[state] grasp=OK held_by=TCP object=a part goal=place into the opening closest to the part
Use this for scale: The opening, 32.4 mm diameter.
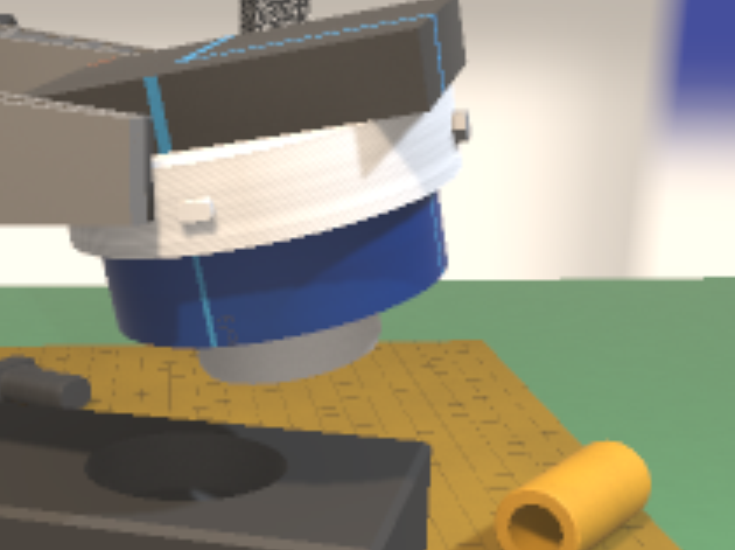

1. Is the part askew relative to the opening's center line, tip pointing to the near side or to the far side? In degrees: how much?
Far side, 3 degrees
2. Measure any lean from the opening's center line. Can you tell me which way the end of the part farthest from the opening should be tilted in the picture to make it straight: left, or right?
Right
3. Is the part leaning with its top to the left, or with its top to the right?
Top to the left
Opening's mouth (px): [186, 464]
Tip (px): [291, 351]
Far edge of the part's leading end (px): [287, 326]
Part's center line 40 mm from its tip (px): [242, 88]
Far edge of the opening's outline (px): [189, 432]
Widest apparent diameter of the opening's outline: 203 px
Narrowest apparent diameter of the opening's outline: 68 px
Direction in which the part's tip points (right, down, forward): [0.20, 0.91, 0.37]
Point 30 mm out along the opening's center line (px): [184, 277]
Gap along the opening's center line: 18.3 mm
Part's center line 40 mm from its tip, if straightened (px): [296, 81]
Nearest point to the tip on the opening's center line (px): [184, 352]
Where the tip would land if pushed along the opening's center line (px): [289, 463]
